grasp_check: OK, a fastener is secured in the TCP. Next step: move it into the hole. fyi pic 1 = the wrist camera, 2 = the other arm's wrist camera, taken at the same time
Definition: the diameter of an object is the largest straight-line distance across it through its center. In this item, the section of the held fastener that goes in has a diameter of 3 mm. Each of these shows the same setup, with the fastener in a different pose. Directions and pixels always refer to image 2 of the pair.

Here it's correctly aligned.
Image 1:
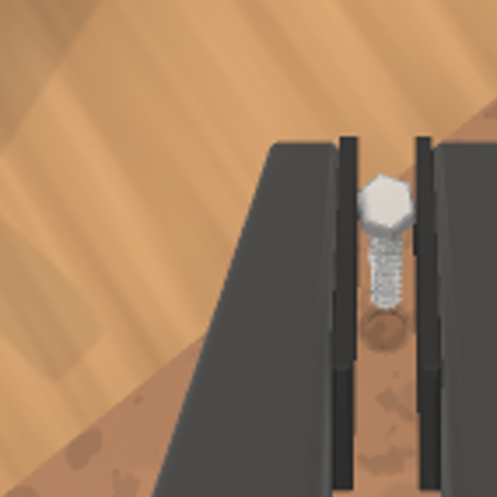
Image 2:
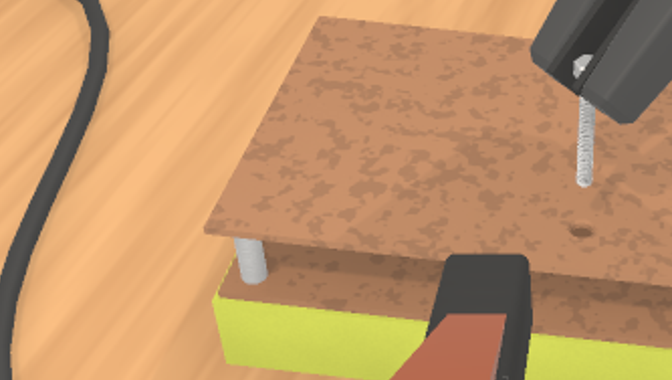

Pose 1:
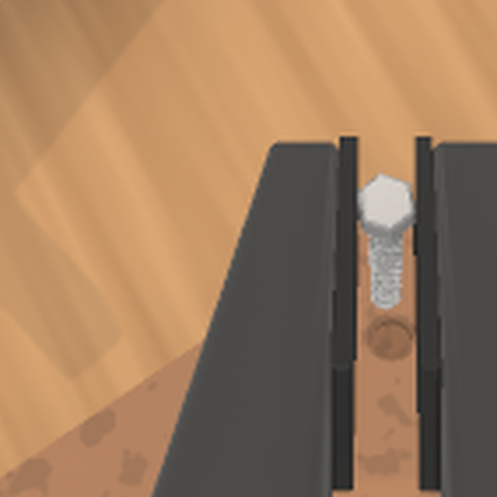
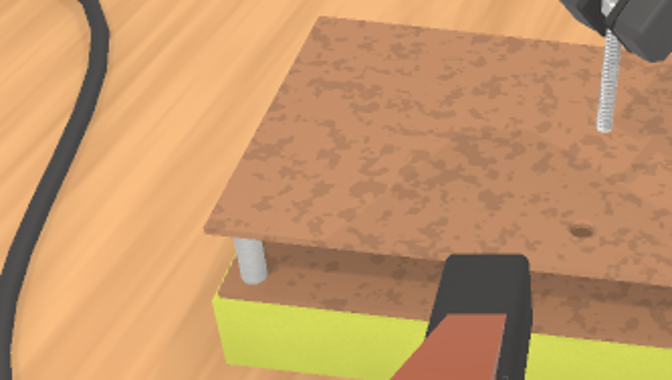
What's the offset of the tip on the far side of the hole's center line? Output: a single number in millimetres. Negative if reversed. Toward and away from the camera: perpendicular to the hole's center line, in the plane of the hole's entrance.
2.0
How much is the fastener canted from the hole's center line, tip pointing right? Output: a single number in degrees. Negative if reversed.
-2.8
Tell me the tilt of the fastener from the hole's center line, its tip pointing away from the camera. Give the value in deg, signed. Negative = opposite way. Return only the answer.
-1.6

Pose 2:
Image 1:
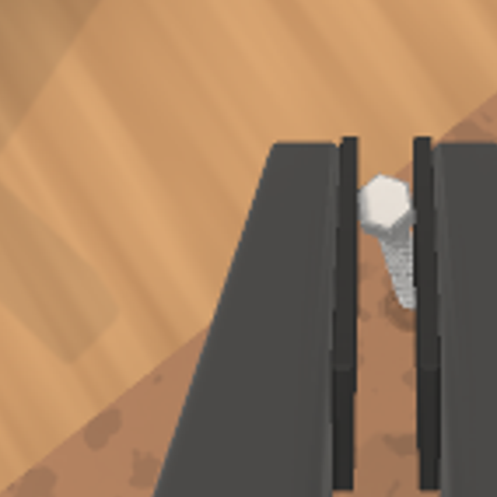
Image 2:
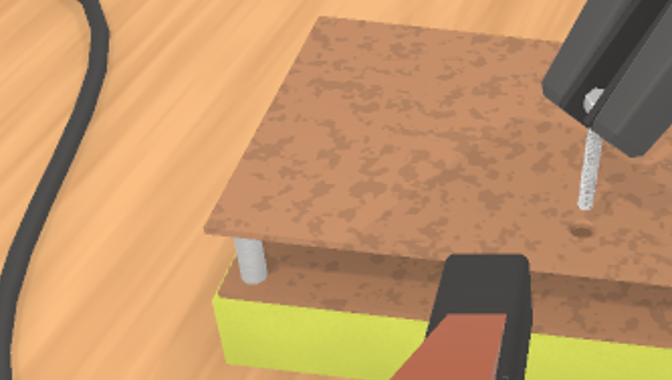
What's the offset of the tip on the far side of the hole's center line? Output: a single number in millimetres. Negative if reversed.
0.4
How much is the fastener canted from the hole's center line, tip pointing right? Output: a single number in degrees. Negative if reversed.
-3.9
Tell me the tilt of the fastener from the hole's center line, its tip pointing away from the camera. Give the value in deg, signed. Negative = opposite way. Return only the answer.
4.3

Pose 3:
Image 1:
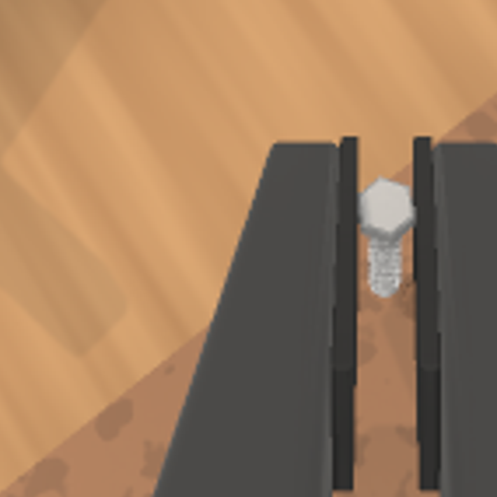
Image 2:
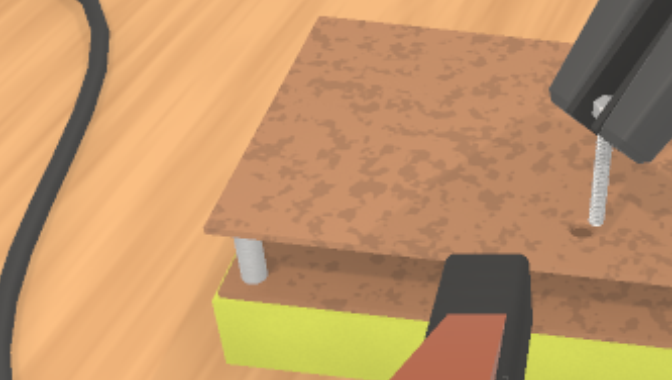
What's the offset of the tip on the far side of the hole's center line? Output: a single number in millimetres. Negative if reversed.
-2.8
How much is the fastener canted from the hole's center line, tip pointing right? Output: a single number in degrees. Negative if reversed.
-2.4
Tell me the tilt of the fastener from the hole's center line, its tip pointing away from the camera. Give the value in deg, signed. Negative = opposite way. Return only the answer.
-2.7

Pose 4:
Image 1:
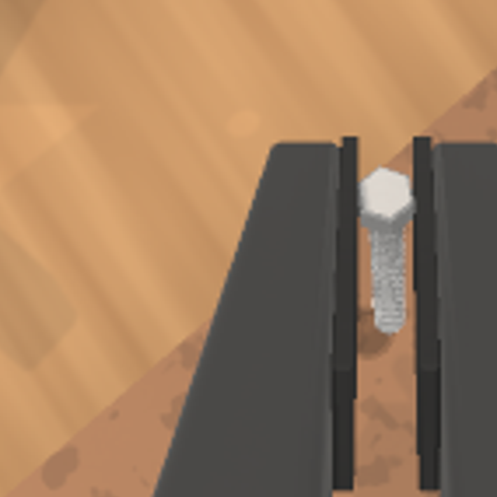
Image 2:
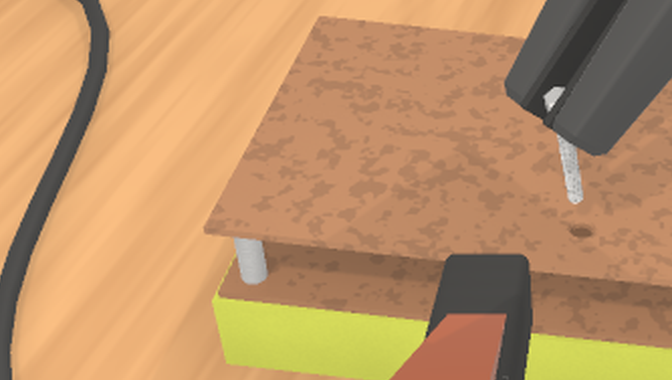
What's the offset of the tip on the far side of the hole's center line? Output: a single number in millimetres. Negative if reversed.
1.6
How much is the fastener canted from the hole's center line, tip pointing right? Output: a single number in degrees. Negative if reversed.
7.8
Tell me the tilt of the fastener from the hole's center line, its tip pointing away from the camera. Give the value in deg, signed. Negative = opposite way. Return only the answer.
8.5
